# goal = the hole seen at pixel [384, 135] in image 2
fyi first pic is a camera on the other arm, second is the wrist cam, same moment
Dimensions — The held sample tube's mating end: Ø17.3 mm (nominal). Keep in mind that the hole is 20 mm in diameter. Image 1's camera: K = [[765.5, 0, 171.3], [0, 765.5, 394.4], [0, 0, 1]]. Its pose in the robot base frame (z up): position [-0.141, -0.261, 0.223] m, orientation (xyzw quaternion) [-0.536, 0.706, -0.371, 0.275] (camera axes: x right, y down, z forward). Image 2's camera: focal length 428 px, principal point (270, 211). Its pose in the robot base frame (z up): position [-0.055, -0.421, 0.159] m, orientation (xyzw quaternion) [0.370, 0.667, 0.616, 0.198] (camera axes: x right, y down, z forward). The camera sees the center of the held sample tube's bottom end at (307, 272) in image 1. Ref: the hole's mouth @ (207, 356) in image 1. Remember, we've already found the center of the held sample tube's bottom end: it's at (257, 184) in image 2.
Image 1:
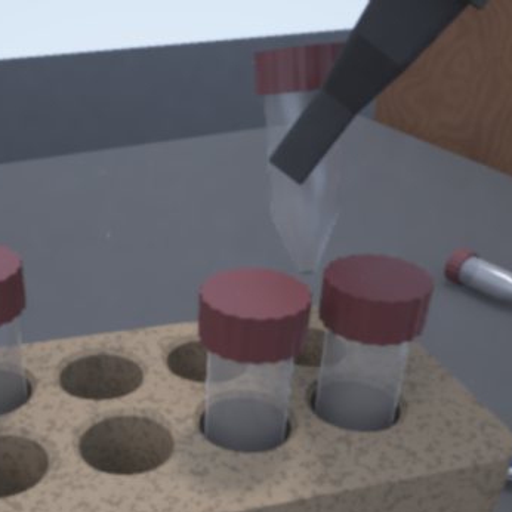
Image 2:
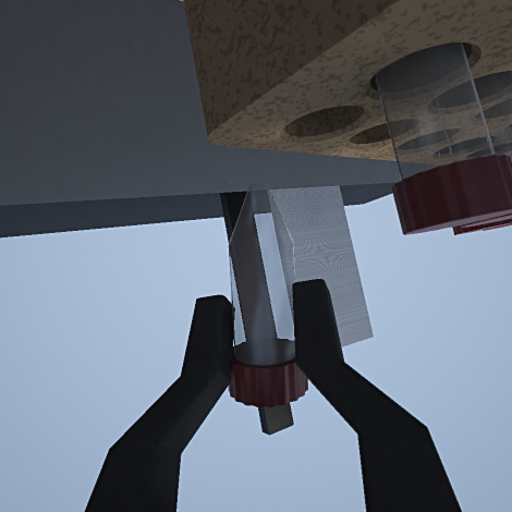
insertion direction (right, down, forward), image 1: [-0.01, 0.82, 0.57]
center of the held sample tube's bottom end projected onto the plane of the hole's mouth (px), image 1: (303, 302)
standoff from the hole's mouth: 9 mm
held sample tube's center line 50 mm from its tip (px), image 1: (299, 69)
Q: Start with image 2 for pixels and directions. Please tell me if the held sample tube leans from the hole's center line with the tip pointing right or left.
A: right
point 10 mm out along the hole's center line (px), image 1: (209, 320)
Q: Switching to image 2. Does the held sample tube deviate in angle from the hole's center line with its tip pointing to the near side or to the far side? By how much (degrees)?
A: near side, 11°
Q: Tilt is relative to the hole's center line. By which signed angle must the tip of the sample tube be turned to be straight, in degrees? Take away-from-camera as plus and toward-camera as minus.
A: +11°
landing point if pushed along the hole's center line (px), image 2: (251, 152)
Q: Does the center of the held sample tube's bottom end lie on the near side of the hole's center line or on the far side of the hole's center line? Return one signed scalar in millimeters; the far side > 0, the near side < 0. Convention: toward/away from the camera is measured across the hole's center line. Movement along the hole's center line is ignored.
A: -14
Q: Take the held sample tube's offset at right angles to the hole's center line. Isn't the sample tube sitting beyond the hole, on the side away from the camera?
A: No
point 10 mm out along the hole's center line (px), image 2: (392, 168)
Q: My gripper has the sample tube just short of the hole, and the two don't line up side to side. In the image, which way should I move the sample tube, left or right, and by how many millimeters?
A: Right, 36 mm
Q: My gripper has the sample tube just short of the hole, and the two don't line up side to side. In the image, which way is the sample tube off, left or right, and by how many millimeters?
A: Left, 36 mm
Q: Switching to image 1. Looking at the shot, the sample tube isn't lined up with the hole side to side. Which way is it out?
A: Right
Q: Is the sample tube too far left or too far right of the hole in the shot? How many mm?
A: Right, 23 mm
